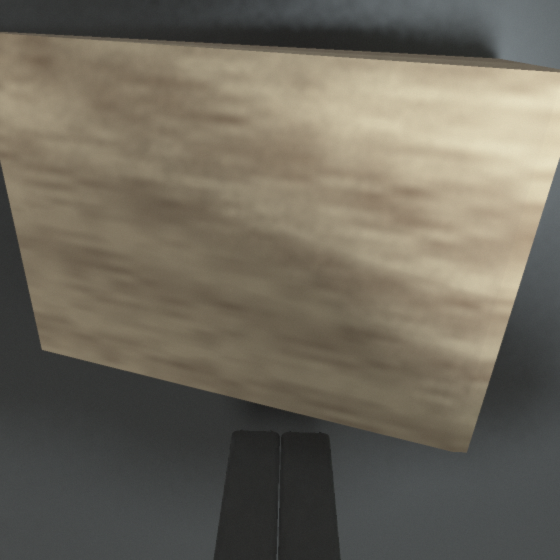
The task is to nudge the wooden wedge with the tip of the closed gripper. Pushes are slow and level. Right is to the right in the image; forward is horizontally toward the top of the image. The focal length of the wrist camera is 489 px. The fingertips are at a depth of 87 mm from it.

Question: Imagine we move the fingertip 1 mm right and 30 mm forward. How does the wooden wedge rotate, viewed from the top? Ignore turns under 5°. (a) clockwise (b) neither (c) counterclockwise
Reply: b
